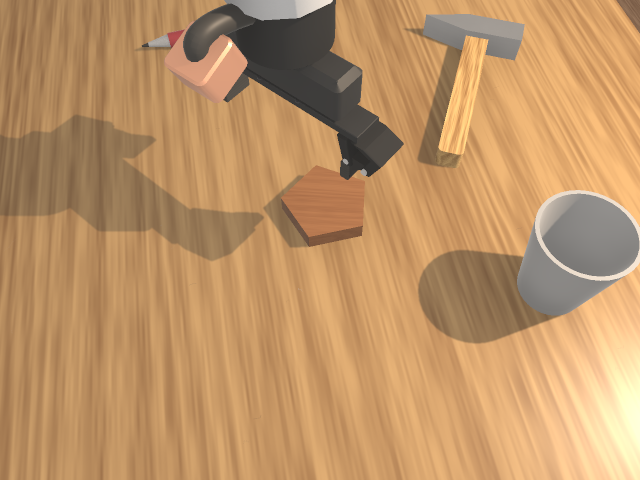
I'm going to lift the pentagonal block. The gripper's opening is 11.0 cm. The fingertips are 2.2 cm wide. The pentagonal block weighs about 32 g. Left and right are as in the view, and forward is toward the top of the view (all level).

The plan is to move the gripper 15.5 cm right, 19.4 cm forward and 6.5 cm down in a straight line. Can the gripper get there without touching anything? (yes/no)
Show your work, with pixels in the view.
Path of the gripper's tip: [292, 127] to [453, 26]
Height above the table: 7.9 cm to 1.4 cm
After 25.1 cm, a finger hits the hammer at [507, 37].
Answer: no
